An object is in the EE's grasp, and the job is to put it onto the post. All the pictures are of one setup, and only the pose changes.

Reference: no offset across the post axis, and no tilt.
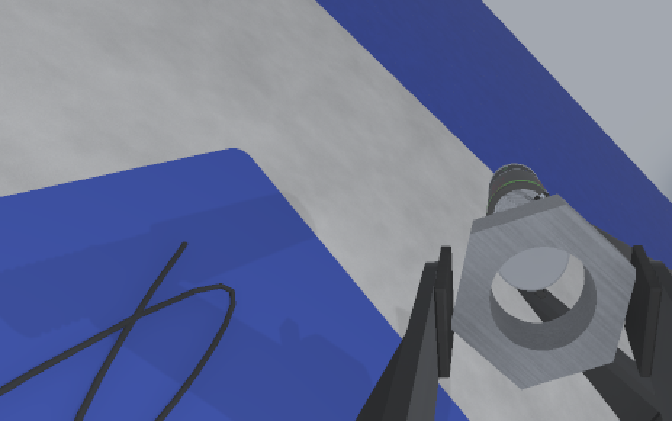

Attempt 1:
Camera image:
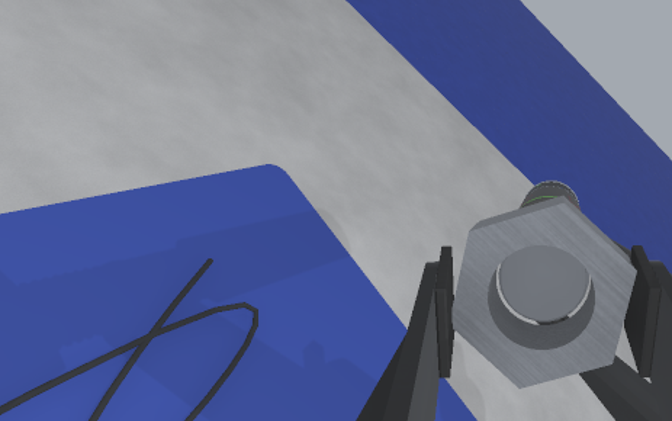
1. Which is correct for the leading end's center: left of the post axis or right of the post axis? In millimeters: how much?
0.0 mm

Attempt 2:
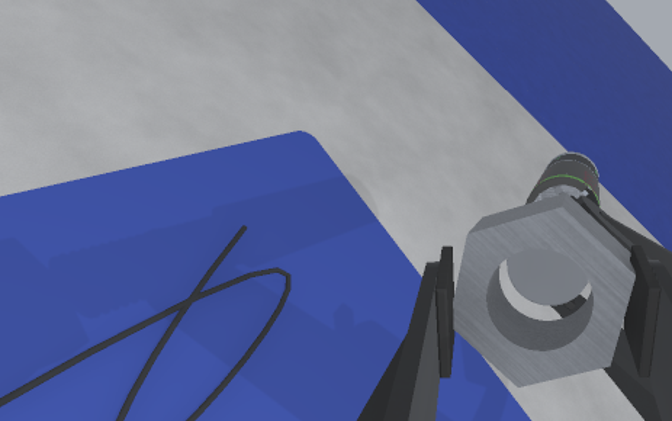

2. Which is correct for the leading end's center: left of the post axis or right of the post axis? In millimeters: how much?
0.0 mm
